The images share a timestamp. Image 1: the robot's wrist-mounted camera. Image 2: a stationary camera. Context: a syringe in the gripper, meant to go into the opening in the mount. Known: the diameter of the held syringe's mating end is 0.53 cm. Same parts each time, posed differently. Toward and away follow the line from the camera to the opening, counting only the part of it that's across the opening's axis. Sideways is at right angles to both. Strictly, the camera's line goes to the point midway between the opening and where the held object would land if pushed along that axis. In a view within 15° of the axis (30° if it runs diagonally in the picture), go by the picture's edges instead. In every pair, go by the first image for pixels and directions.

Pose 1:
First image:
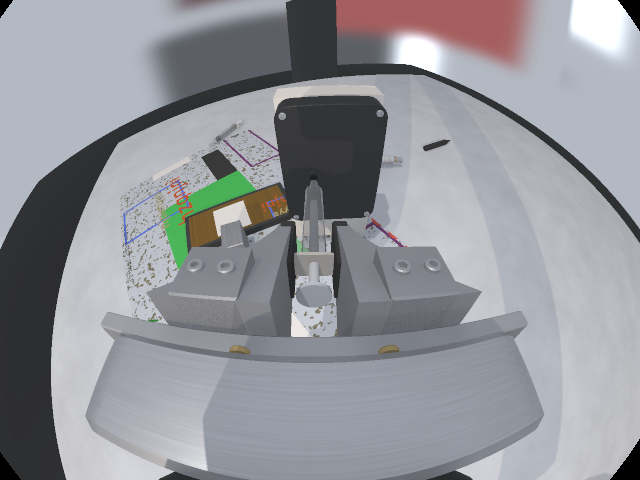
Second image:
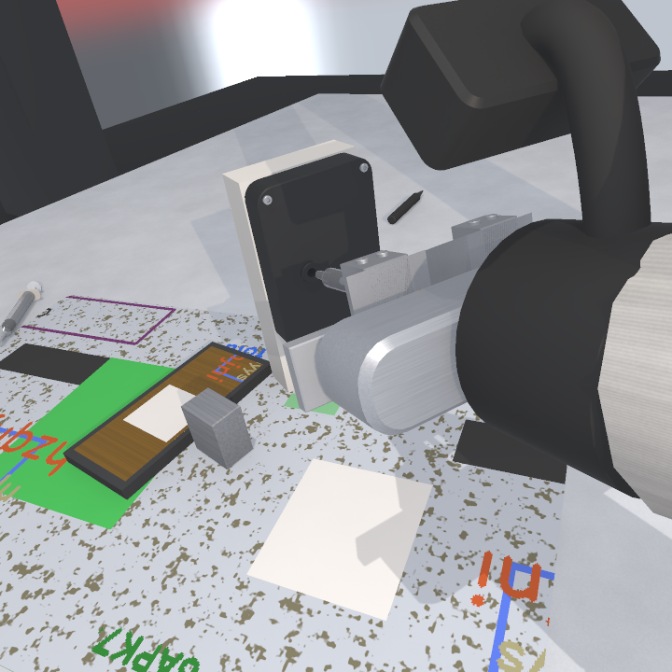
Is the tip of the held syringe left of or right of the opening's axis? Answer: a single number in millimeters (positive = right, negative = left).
-0.1

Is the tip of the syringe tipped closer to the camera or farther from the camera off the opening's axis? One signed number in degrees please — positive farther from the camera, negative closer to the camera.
15

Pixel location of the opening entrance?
(313, 177)

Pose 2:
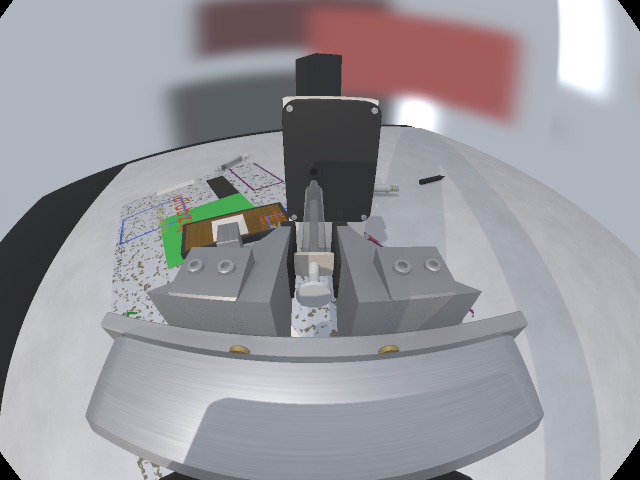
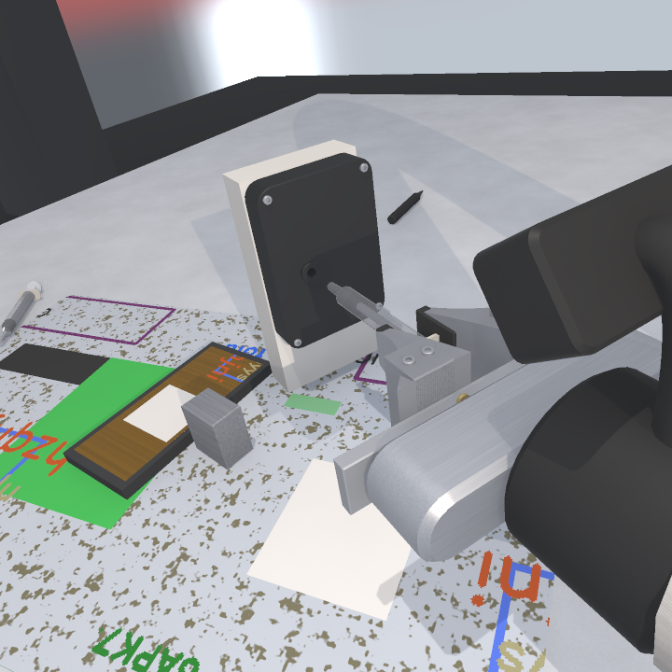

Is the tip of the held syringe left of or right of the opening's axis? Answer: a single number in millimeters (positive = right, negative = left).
0.0

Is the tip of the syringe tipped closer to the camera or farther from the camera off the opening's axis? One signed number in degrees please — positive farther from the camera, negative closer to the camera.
0

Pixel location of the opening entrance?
(313, 171)

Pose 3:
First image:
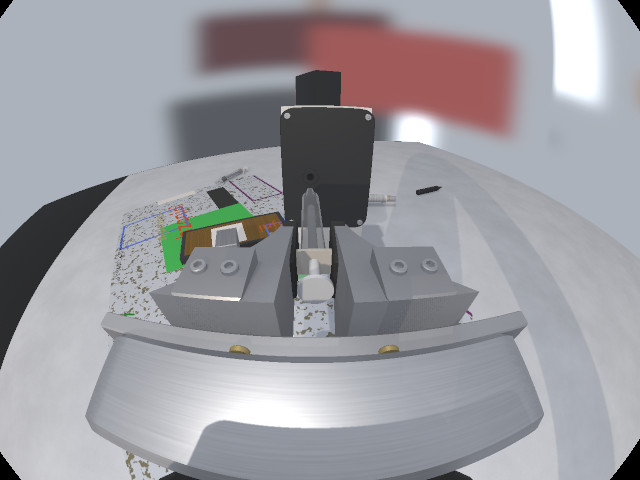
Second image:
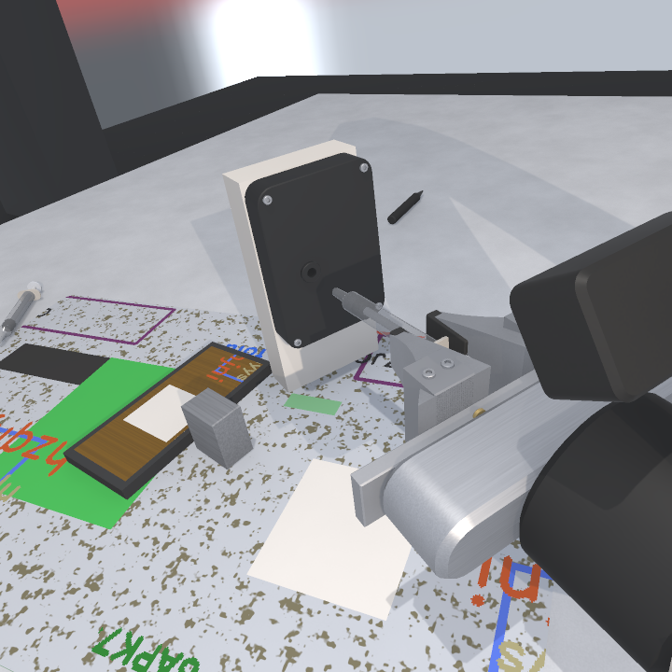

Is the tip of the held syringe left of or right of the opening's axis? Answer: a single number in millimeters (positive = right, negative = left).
0.1

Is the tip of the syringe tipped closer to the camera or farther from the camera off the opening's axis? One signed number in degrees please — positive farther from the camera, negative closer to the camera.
1

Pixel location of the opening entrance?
(310, 176)

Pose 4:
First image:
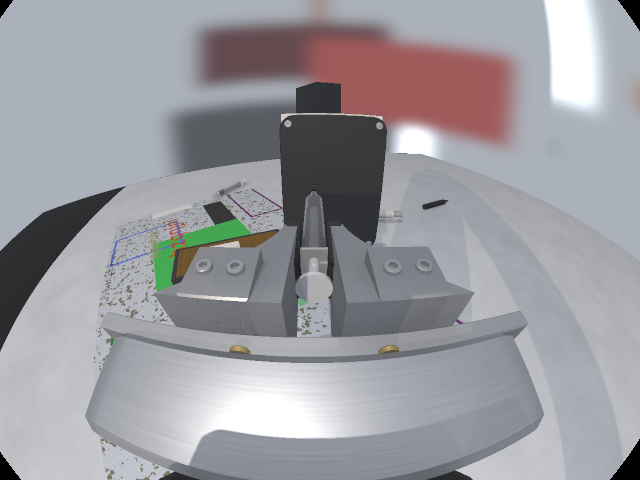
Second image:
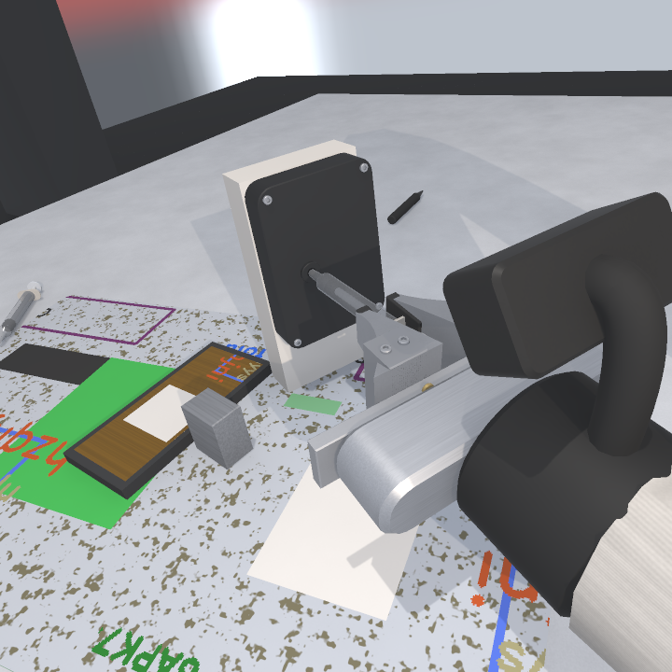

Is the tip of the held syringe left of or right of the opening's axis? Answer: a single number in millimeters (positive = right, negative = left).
-0.1

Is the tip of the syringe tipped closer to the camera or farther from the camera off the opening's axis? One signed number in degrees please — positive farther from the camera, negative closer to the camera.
0

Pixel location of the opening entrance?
(314, 193)

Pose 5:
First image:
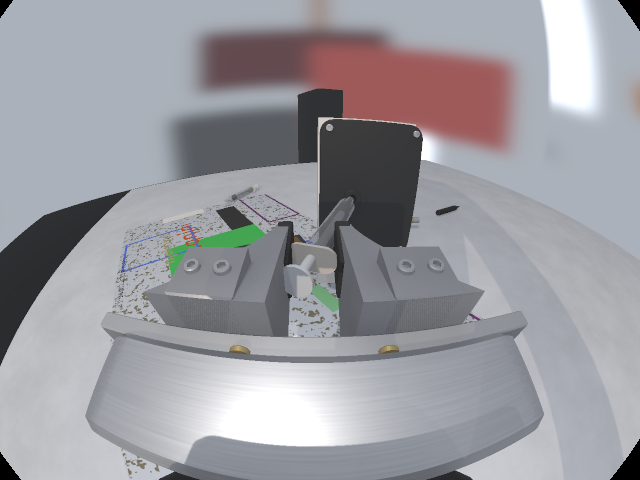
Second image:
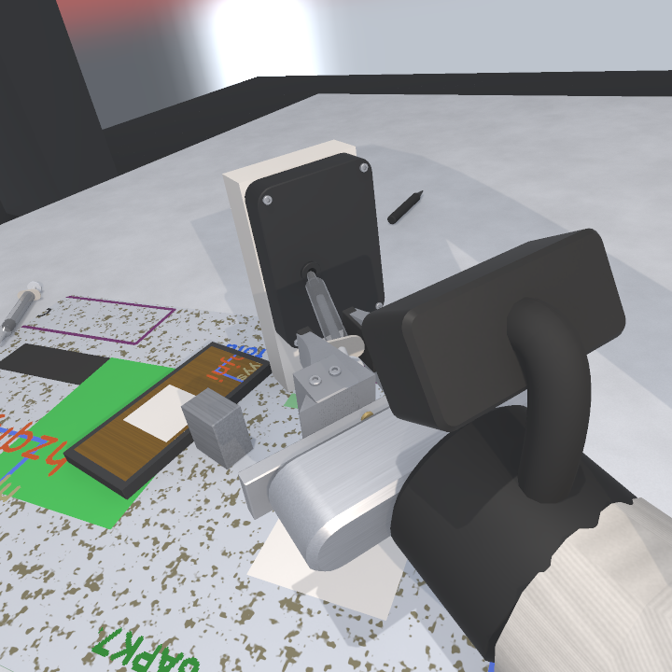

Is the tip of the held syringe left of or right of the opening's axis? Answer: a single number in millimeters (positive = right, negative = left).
-1.4

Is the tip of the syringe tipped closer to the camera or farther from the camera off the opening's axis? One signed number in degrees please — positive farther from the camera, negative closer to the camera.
10

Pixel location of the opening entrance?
(352, 198)
